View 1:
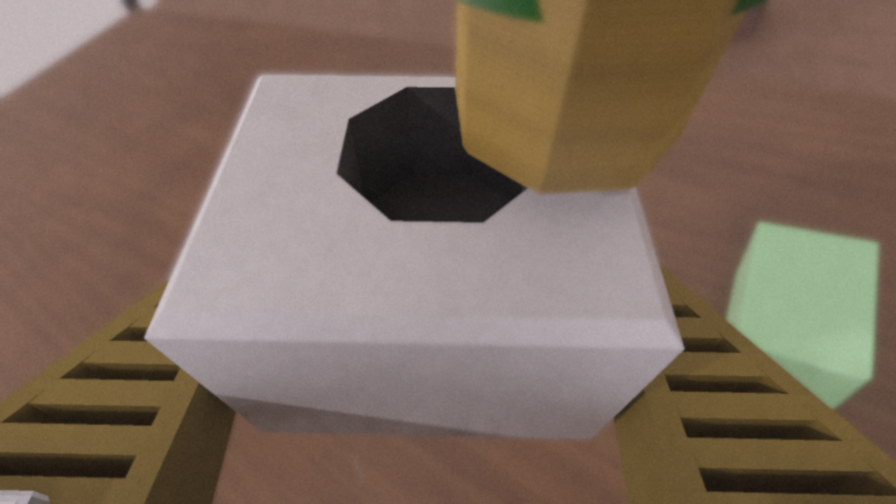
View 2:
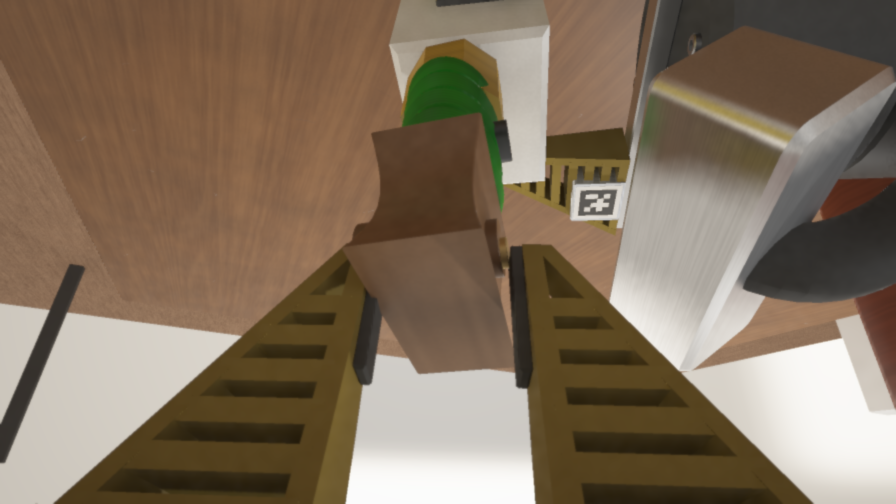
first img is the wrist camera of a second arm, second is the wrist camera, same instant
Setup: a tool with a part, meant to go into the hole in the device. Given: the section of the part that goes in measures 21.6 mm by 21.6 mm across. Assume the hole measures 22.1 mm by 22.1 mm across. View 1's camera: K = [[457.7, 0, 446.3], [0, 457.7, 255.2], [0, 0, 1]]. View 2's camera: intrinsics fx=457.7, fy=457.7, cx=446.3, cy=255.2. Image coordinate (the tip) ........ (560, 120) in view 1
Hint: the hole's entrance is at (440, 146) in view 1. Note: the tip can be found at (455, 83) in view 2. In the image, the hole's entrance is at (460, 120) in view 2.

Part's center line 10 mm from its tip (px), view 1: (584, 26)
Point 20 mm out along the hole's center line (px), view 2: (459, 166)
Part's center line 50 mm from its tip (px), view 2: (448, 229)
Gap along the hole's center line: 3.9 mm
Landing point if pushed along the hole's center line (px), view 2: (455, 75)
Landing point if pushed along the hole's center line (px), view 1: (553, 148)

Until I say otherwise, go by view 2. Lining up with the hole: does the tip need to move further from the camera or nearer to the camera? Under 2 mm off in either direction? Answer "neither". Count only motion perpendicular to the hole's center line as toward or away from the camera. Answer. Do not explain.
Further

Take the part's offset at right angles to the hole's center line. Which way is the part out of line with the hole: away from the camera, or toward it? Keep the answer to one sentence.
It is out of line toward the camera.
